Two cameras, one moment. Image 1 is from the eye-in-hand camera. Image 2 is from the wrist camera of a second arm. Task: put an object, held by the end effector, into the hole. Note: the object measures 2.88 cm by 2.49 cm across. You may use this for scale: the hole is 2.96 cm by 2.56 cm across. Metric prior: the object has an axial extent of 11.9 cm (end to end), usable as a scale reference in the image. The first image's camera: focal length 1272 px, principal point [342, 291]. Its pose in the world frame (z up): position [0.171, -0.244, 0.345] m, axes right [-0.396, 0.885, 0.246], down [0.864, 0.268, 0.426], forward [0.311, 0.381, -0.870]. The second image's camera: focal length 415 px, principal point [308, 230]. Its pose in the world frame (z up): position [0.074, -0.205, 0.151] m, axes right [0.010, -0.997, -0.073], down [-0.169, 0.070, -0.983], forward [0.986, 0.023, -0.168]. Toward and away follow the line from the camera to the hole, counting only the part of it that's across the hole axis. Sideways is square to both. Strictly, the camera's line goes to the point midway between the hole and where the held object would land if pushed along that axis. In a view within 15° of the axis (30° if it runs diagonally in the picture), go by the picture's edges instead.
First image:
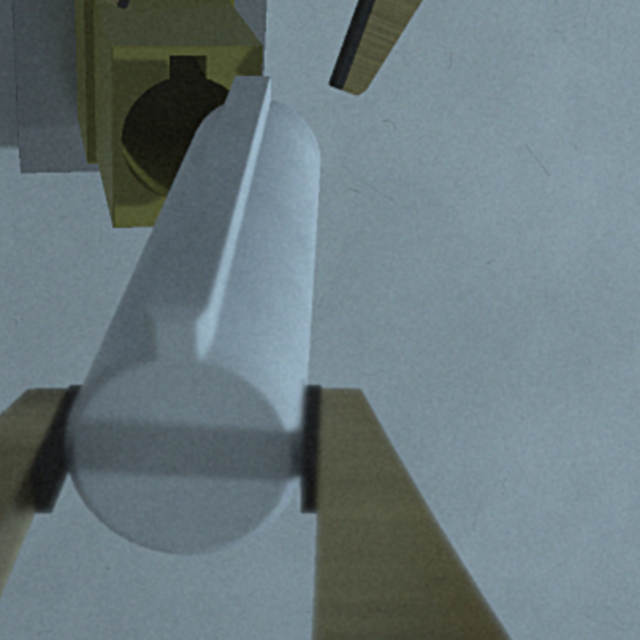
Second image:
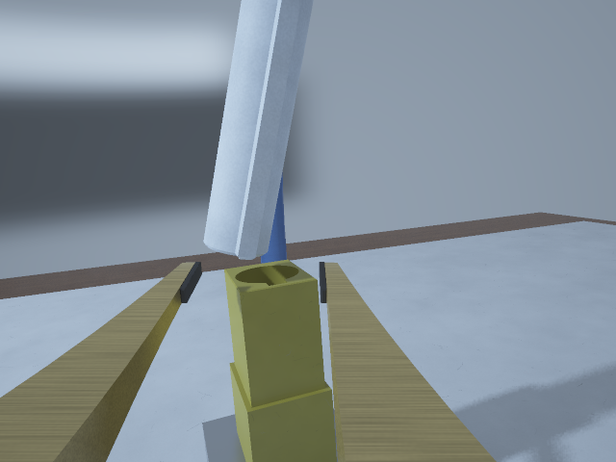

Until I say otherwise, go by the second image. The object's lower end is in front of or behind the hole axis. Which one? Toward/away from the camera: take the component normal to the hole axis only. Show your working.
The second image: tip at [235, 248], hole at [267, 273]
The first image: tip at [255, 160], hole at [187, 139]
Let g be the gap along the axis, d the offset away from the second image's camera, and s the offset to the right in the second image
s ≈ -11.3 mm
In the second image it looks 10.8 mm out along the axis: 0.97 g + 0.26 d + 0.01 s = 10.8
In the first image it looks 8.6 mm out along the axis: 0.35 g + 0.78 d - 0.52 s = 8.6
Solving: g = 11.7 mm, d = -1.8 mm
Answer: In front

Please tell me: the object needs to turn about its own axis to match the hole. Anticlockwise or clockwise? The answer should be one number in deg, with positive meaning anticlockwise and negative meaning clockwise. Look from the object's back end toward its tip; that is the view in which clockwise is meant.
-3

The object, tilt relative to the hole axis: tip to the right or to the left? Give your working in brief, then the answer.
Tip at [235, 248]
50 mm back along its center line: [257, 118]
If it were straight, that would be at [221, 116]
The difference has a component of 35.5 px to the right
At about 2.73 px/mm, that's 35.5 / 2.73 = 13.0 mm
Its back end leans asin(13.0 / 50) = 15° that way, so its tip points to the left
Answer: Left

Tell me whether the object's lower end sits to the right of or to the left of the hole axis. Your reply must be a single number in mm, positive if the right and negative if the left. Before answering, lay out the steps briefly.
Tip at [235, 248], hole at [267, 273]
Gap along the axis ≈ 11.8 mm
Pushed straight in, it lands at [238, 277]
Its miss has a component of 28.8 px to the left
Scale that way ≈ 2.54 px/mm
Offset = 28.8 / 2.54 = 11.3 mm
Answer: -11.3

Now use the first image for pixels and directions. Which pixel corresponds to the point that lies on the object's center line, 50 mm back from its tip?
[235, 244]

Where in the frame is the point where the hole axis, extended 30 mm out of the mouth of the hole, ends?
[210, 194]

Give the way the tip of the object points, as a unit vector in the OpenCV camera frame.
[0.00, -0.36, 0.93]

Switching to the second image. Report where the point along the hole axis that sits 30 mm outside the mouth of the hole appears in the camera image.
[260, 199]

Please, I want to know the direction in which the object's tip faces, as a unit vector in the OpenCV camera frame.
[-0.19, 0.97, 0.15]

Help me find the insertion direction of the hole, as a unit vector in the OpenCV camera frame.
[0.07, 0.98, 0.17]

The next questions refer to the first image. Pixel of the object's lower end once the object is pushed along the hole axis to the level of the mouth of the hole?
[244, 140]
